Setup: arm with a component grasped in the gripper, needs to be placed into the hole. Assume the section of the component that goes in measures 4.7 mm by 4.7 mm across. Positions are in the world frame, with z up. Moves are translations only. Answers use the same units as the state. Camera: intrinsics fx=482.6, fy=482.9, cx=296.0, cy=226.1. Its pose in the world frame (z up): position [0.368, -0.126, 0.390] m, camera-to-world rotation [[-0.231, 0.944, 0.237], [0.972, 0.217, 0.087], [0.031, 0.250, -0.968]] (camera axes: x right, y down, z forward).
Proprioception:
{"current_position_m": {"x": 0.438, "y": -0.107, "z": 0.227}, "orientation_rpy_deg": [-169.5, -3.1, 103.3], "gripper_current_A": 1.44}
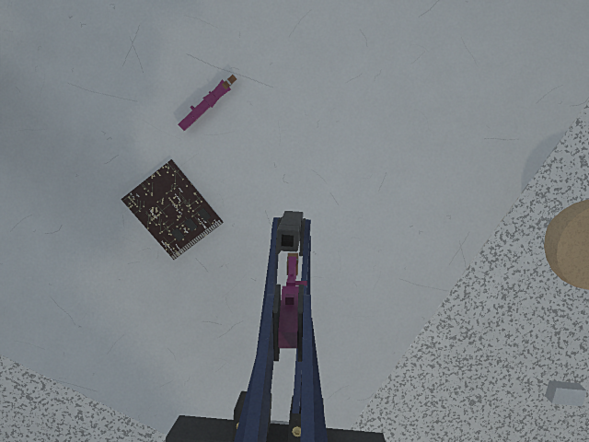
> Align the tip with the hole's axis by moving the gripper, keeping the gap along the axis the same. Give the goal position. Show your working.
Now at {"x": 0.438, "y": -0.107, "z": 0.227}
Move by {"x": -0.006, "y": -0.004, "z": 0.000}
x: 0.438 - 0.006 = 0.432
y: -0.107 - 0.004 = -0.111
z: 0.227 + 0.000 = 0.227
Final answer: {"x": 0.432, "y": -0.111, "z": 0.227}
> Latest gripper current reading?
1.44 A
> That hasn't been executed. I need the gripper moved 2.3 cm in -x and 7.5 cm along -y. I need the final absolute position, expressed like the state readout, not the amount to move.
{"x": 0.415, "y": -0.182, "z": 0.227}
